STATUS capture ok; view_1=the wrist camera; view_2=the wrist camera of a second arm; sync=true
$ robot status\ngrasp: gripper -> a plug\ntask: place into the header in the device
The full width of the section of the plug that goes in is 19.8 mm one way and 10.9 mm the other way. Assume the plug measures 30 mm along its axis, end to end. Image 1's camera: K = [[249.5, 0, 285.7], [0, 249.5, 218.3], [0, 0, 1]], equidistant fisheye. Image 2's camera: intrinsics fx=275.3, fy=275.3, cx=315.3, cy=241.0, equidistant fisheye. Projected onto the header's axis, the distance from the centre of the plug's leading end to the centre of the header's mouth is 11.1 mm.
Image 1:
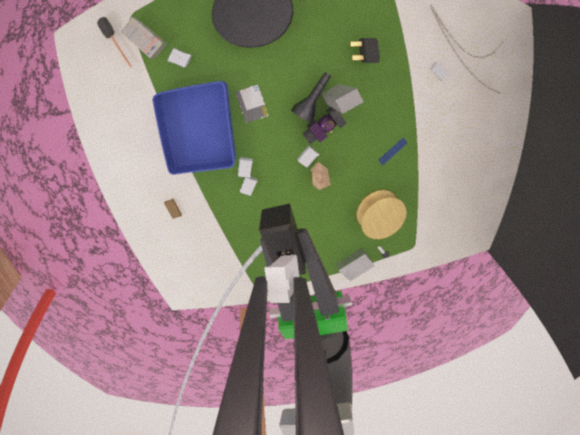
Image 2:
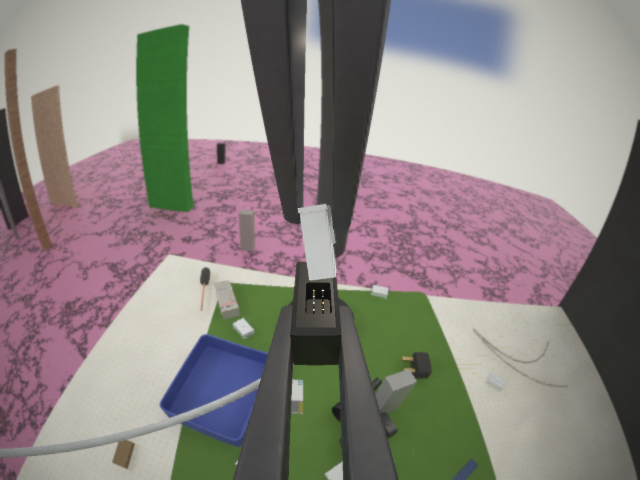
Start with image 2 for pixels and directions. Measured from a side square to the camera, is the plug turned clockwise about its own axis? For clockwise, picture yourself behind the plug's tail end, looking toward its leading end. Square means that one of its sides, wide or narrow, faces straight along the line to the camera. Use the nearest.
yes

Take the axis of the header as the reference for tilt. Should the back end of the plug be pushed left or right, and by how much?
Right, 9°

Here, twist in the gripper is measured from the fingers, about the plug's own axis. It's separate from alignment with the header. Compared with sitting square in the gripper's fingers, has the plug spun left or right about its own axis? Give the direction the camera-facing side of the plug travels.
right

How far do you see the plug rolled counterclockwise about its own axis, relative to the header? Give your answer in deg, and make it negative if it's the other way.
-3

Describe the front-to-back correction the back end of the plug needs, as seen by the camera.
Leaning toward the camera

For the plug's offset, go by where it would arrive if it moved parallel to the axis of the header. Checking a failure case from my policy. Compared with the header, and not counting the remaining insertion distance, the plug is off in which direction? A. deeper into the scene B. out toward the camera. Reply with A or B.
A

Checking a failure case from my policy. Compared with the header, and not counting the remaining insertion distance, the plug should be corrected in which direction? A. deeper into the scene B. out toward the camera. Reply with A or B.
B
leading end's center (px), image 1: (290, 269)
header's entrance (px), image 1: (287, 260)
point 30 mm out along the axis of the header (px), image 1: (288, 294)
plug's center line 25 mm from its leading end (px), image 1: (279, 282)
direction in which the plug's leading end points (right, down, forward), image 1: [0.27, -0.11, 0.96]
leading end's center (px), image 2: (323, 275)
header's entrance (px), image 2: (318, 297)
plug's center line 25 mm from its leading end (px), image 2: (315, 218)
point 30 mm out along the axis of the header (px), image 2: (318, 242)
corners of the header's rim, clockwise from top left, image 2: (306, 282), (330, 282), (332, 314), (305, 314)
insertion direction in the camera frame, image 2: [0.00, 0.84, 0.55]
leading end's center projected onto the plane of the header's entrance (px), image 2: (323, 294)
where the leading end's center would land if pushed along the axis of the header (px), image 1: (290, 257)

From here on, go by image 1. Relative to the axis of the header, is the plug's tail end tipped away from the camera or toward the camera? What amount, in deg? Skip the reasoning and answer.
toward, 30°

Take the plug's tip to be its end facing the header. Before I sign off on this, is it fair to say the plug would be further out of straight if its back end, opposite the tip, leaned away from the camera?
No
